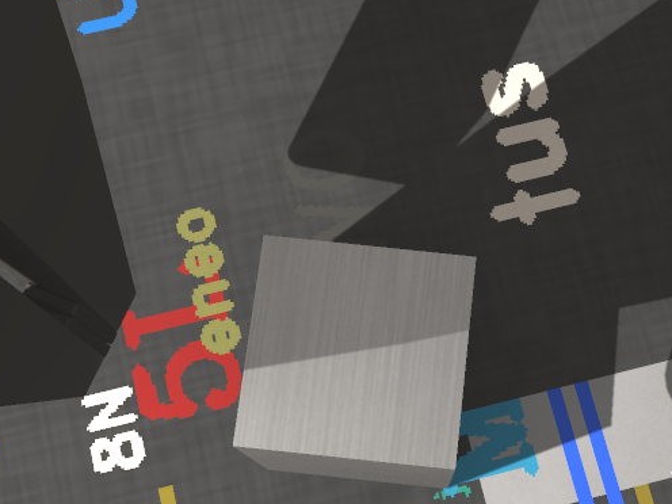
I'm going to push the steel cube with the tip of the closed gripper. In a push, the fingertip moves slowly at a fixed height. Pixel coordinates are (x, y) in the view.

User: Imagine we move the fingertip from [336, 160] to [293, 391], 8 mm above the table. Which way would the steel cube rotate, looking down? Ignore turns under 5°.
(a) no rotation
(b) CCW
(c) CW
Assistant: b
